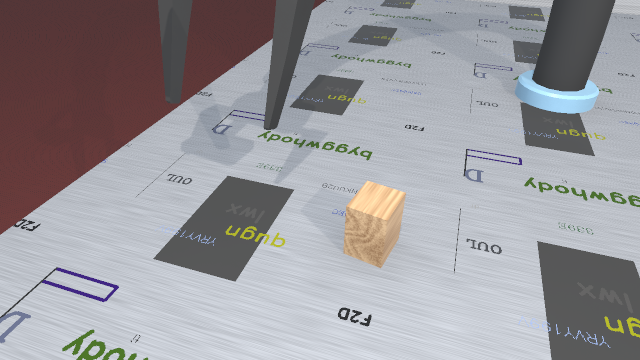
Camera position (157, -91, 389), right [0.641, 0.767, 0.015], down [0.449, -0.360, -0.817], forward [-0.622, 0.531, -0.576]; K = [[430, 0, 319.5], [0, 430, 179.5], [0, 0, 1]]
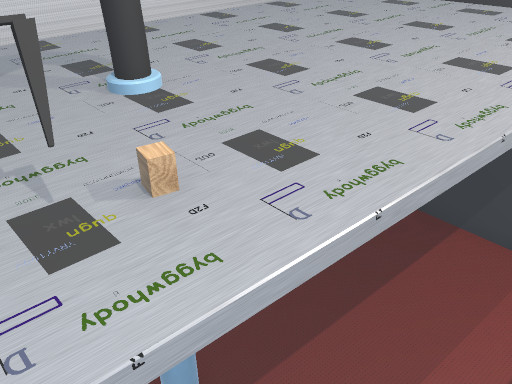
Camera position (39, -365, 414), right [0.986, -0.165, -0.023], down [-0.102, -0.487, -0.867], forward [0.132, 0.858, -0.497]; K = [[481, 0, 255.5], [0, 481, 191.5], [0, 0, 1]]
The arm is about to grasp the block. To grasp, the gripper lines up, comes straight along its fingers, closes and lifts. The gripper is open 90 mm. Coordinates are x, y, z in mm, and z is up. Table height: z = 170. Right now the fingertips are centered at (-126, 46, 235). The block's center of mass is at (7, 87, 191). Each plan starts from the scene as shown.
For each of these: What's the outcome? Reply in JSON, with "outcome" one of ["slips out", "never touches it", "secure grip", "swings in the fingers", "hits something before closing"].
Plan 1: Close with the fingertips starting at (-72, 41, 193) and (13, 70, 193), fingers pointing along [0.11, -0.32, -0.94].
{"outcome": "hits something before closing"}
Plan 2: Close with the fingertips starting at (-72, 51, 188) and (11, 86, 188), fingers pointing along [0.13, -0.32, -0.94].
{"outcome": "hits something before closing"}
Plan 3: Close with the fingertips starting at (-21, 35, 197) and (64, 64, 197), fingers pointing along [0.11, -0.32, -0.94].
{"outcome": "never touches it"}
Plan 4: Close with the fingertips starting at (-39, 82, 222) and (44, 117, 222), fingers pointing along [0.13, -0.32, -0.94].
{"outcome": "never touches it"}
